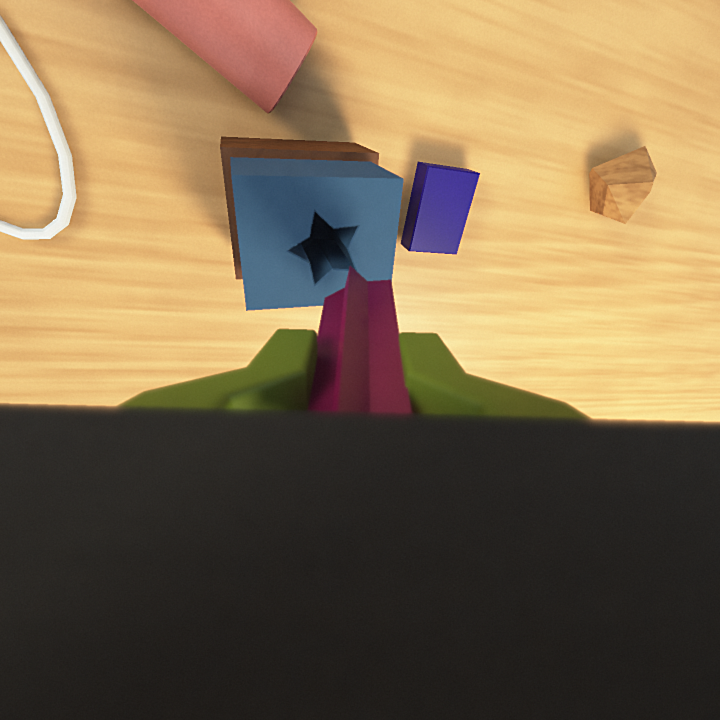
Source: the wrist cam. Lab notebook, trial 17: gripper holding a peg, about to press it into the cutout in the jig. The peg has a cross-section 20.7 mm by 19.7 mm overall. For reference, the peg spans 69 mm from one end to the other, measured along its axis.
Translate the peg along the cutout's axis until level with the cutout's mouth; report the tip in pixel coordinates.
x=351, y=282
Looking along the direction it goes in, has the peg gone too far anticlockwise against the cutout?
Yes
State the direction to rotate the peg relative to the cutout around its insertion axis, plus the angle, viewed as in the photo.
clockwise, 2°
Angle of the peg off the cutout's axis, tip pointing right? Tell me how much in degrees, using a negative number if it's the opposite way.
+16
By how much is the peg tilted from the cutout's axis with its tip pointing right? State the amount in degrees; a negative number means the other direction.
+16
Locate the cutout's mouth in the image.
x=326, y=249
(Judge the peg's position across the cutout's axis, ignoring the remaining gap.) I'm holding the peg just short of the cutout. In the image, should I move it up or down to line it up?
up
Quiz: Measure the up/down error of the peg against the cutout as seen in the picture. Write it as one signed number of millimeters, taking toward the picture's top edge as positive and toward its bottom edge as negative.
-11.7 mm
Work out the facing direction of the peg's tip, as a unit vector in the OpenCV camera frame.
[0.01, -0.56, 0.83]
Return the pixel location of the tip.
x=360, y=297
